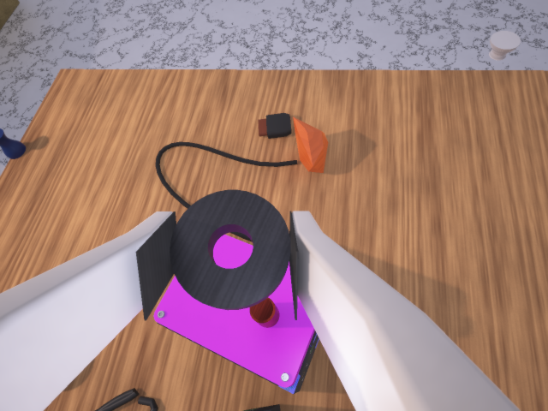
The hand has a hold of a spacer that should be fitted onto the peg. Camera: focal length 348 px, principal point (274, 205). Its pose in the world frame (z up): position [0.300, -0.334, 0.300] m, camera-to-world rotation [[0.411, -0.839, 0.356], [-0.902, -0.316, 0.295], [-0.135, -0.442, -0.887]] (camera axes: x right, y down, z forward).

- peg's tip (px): (262, 309)
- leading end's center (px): (233, 252)
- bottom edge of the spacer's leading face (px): (231, 310)
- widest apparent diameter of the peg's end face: 23 px
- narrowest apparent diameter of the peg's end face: 22 px
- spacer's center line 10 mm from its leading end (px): (230, 246)
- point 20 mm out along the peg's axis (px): (255, 302)
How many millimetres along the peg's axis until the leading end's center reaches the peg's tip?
Can't tell exactly from nearly end-on: roughly 81 to 103 mm. A look from the side would settle it.
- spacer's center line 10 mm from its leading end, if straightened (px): (227, 243)
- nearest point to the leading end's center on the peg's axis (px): (225, 269)
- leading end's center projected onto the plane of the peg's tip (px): (267, 297)
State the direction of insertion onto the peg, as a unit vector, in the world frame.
[0.00, 0.00, -1.00]
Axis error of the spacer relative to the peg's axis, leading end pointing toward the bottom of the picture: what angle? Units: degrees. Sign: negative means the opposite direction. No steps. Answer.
-8
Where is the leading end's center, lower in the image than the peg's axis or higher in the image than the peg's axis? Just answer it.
higher
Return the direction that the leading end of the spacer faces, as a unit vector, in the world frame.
[0.06, 0.18, -0.98]
